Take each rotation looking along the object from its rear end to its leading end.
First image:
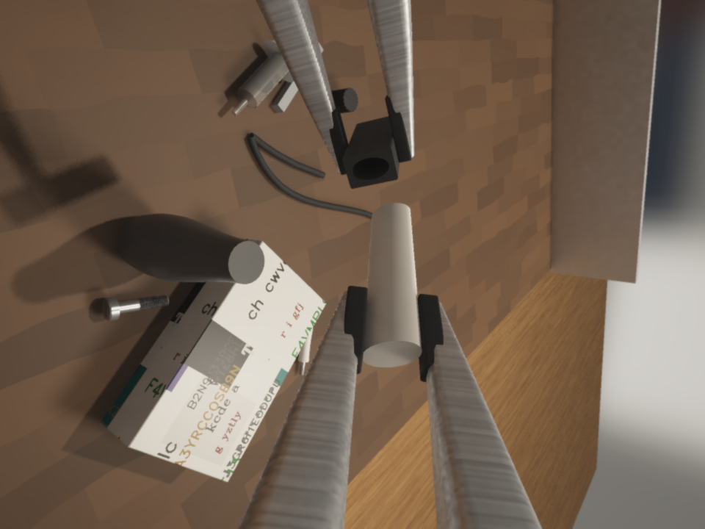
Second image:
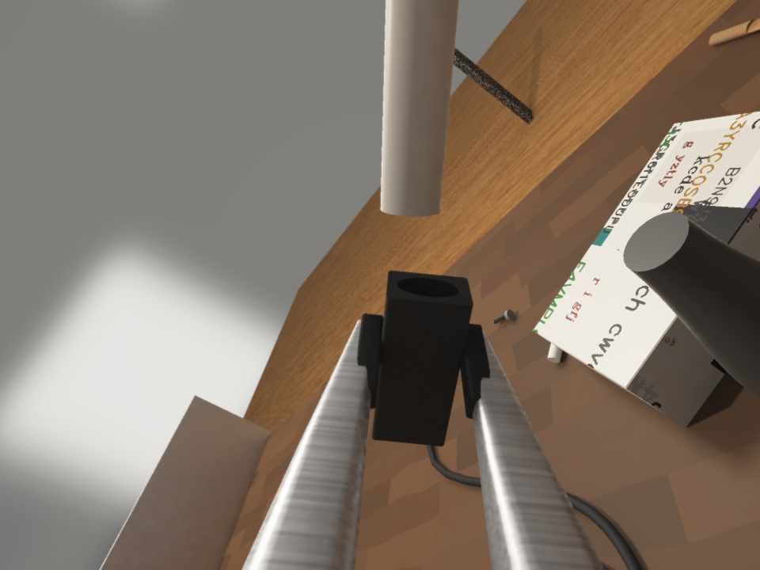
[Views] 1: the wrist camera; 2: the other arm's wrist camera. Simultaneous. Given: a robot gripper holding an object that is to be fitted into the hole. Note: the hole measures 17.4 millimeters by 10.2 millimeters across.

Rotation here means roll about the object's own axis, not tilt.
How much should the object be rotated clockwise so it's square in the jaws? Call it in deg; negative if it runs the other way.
21
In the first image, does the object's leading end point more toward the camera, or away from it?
Away
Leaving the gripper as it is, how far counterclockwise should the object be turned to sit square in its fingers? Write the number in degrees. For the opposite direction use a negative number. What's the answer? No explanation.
-21
